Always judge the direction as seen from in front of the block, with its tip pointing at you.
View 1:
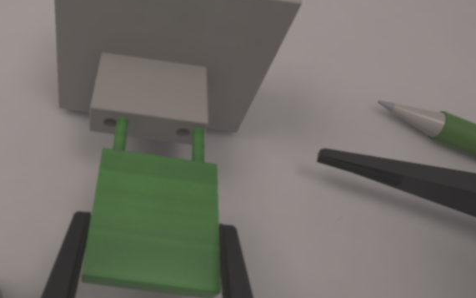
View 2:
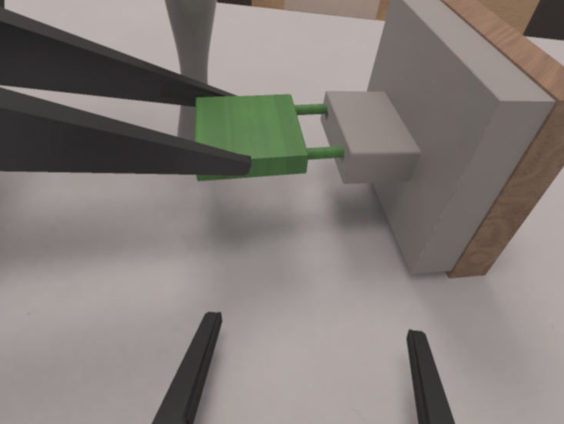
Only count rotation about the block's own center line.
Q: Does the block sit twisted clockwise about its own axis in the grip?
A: no

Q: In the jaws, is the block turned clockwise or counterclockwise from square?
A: counterclockwise
